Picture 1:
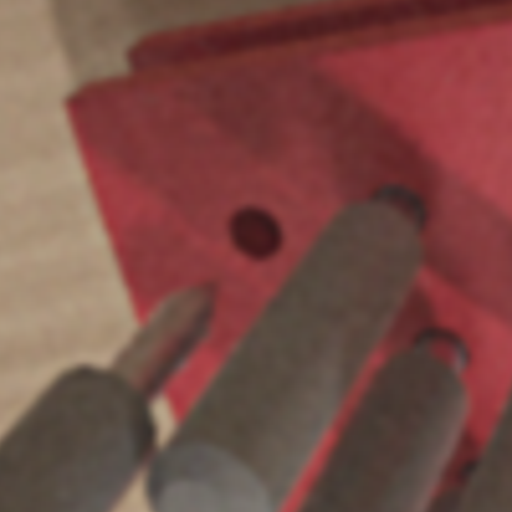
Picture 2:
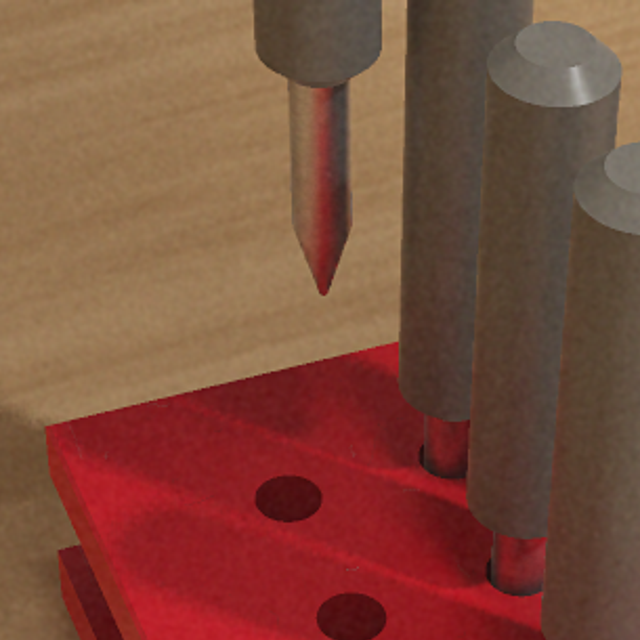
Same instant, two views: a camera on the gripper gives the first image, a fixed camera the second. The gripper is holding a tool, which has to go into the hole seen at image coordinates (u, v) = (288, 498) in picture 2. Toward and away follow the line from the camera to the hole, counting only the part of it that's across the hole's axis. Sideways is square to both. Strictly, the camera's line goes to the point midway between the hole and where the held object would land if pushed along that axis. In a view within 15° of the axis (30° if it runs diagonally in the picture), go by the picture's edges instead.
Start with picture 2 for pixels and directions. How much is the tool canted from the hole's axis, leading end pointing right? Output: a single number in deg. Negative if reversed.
0.8
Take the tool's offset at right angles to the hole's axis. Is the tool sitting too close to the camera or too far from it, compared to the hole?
Too far
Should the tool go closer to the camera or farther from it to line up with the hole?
Closer
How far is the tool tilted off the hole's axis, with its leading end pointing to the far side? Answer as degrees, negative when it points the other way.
0.1
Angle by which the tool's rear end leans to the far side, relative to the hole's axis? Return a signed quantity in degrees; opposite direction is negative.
-0.1
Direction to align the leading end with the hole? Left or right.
left
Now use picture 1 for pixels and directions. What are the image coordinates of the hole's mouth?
x=255, y=233
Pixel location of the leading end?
x=216, y=282
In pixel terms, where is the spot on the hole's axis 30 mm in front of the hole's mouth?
x=143, y=372
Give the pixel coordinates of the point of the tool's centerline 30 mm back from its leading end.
x=78, y=449
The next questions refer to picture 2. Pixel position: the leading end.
x=323, y=292
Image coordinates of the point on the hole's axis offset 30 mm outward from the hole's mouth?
x=284, y=236
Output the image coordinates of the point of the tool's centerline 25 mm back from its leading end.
x=318, y=51
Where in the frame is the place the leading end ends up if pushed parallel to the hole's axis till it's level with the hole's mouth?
x=324, y=461
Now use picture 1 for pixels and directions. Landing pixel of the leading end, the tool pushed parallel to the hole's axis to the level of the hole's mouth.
x=286, y=196
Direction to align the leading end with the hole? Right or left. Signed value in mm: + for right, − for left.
-0.1
